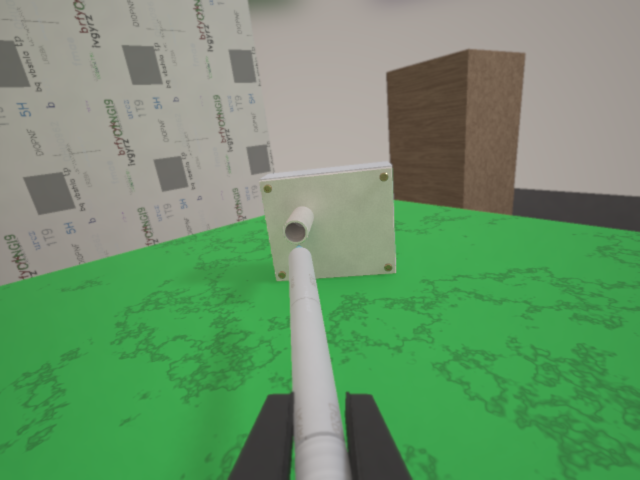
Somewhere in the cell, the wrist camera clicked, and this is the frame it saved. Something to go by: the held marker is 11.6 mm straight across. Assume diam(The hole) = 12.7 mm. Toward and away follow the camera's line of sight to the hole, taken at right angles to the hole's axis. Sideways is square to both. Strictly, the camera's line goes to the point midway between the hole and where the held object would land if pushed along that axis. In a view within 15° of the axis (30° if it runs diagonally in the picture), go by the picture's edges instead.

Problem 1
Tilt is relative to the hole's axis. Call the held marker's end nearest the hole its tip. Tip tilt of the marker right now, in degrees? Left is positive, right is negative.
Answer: +11.0°
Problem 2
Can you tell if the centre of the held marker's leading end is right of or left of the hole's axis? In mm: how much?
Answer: Right, 4.9 mm
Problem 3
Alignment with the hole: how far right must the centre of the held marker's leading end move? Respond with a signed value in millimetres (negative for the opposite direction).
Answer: -4.9
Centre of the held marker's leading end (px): (298, 245)
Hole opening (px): (295, 232)
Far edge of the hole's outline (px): (291, 241)
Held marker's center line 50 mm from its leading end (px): (303, 295)
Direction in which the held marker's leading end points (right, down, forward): [-0.10, -0.39, 0.92]
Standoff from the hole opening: 18.1 mm
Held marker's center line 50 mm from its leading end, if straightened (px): (281, 289)
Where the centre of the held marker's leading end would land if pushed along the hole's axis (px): (302, 235)
